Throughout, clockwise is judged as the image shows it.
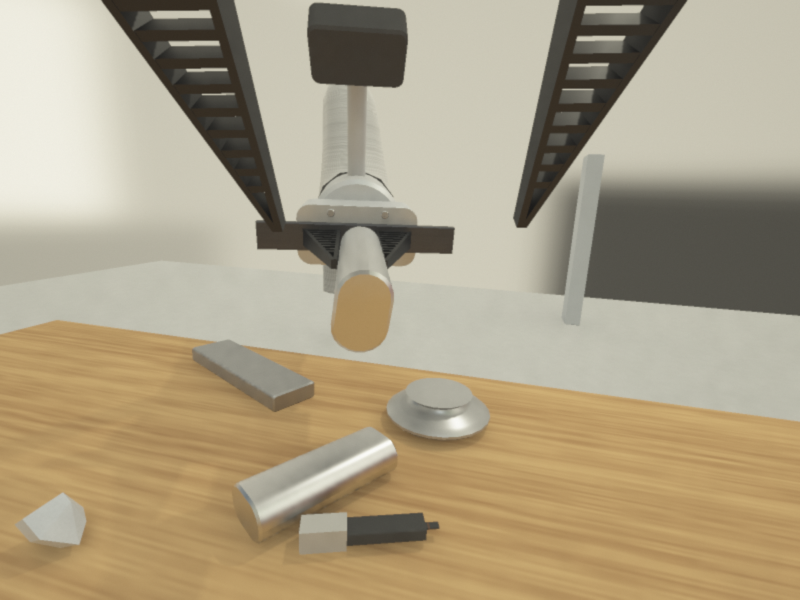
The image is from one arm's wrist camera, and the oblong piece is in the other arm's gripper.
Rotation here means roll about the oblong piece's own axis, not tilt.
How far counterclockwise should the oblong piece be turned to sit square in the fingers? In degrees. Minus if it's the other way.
7.6

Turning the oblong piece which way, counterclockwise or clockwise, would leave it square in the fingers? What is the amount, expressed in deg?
counterclockwise, 7.6°
